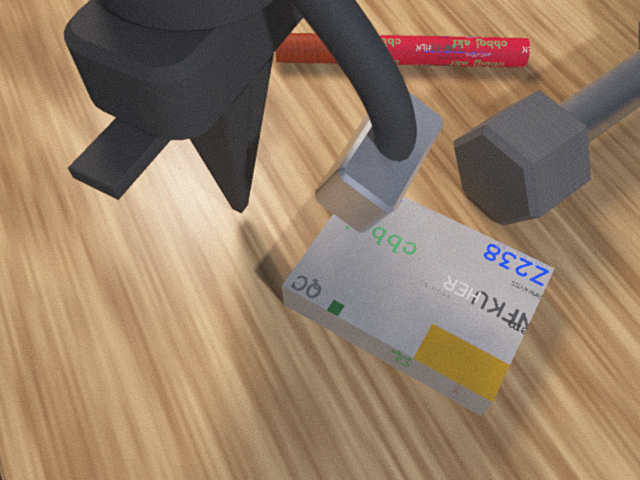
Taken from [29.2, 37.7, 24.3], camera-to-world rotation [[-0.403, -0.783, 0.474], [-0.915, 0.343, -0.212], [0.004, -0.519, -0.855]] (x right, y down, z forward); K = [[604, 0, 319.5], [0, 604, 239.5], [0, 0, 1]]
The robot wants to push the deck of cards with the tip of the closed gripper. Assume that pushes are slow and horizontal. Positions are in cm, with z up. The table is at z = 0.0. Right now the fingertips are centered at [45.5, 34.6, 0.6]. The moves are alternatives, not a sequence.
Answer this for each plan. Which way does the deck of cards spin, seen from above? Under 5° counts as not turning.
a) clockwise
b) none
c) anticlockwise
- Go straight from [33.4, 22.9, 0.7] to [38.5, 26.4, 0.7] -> c
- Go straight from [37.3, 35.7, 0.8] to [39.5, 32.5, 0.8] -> a
